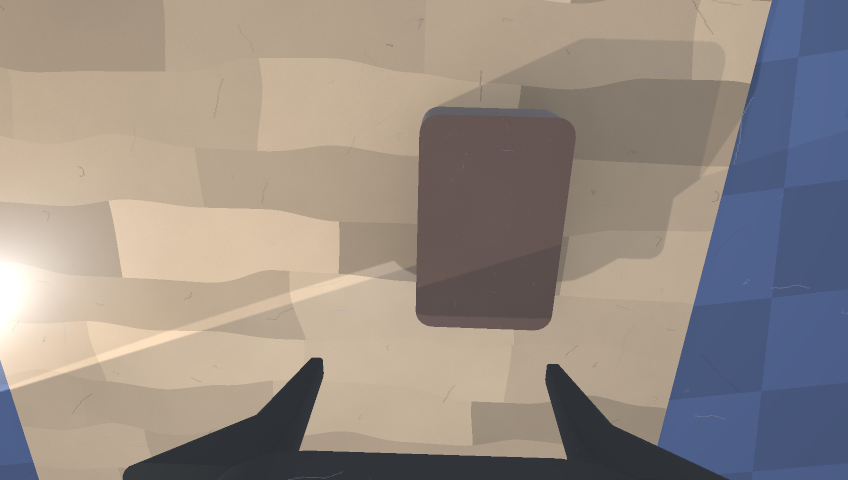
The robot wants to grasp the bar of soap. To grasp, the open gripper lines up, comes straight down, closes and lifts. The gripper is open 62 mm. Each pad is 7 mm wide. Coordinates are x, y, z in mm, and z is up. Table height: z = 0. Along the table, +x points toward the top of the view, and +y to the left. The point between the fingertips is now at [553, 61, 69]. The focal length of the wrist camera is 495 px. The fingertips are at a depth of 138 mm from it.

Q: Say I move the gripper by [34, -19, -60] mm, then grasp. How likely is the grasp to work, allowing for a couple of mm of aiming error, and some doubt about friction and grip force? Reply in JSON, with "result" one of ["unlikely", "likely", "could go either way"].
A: {"result": "likely"}

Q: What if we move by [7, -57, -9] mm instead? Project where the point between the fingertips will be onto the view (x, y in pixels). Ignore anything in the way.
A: [631, 335]

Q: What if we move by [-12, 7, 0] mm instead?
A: [411, 405]
